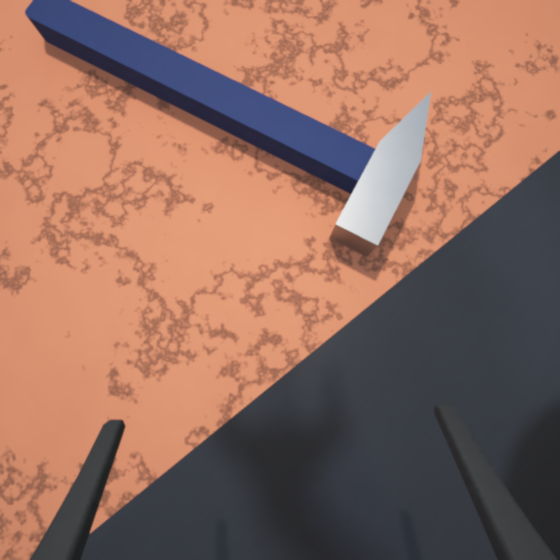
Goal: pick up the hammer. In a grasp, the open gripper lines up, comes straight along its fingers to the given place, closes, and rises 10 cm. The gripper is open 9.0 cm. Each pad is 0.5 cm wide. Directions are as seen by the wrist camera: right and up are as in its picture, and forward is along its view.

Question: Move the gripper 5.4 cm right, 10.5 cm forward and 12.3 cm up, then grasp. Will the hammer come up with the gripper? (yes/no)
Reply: no
